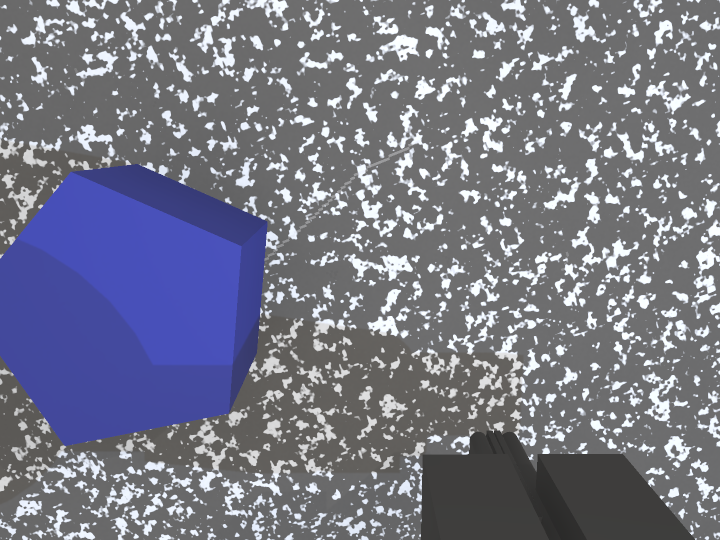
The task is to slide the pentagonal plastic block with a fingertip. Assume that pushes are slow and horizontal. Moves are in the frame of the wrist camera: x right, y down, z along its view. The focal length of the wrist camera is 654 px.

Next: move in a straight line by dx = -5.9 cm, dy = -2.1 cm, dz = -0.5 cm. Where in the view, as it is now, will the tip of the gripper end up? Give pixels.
[175, 364]

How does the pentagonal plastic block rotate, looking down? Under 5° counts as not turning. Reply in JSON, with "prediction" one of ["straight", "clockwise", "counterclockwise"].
{"prediction": "clockwise"}

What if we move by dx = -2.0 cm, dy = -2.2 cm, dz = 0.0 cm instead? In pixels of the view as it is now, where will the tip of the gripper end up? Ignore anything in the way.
[386, 355]

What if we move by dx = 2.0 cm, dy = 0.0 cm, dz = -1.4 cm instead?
[627, 494]

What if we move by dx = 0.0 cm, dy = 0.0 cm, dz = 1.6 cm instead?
[476, 446]

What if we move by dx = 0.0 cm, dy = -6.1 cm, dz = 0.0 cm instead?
[491, 148]
